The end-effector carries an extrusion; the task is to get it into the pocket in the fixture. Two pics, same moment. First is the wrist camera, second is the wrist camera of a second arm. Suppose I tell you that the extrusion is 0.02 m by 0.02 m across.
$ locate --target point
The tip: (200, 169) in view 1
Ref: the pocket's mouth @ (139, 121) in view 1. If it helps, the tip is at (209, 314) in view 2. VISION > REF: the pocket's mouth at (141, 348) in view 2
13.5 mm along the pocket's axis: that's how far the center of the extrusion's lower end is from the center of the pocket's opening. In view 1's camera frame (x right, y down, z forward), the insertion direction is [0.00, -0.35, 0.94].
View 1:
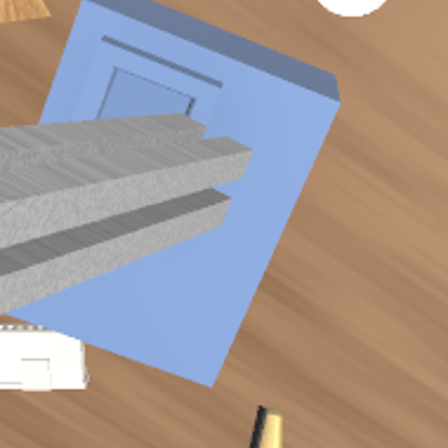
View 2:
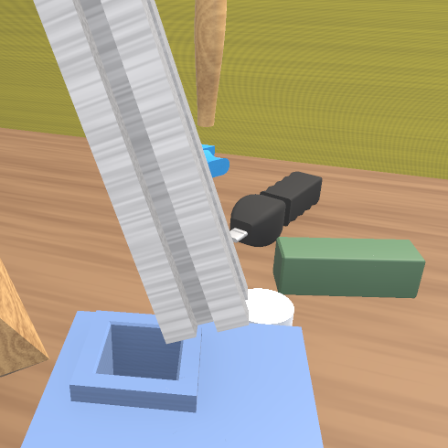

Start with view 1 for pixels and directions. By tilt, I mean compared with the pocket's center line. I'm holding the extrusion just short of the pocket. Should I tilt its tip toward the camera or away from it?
Toward the camera.
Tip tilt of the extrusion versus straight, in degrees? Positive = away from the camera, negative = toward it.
+9°
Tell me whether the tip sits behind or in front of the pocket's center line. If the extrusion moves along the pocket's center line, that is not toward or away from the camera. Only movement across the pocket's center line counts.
behind
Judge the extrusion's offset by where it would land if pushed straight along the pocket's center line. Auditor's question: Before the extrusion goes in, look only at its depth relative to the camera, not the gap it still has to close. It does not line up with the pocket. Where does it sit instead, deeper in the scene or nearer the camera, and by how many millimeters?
Deeper in the scene, 2.3 mm
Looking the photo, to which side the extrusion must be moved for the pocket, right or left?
Left
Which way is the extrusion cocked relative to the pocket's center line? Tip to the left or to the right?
right
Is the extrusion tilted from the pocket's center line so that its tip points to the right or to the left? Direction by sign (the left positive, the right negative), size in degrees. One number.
-20
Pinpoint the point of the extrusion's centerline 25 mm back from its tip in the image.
(159, 179)
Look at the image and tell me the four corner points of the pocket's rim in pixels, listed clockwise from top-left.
(114, 68), (193, 100), (164, 172), (86, 143)
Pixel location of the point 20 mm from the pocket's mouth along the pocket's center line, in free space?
(128, 147)
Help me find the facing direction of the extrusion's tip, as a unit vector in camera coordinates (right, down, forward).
[0.27, -0.09, 0.96]
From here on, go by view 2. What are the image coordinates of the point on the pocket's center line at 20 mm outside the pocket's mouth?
(140, 285)
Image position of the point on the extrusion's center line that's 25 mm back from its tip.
(176, 222)
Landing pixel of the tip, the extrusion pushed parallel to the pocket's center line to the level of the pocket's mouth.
(206, 356)
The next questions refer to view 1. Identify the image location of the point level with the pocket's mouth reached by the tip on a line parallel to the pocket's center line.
(204, 151)
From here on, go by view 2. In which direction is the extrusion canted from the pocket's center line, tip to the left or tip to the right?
right
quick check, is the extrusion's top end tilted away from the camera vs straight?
yes
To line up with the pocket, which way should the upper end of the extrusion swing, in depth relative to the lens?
Toward the lens
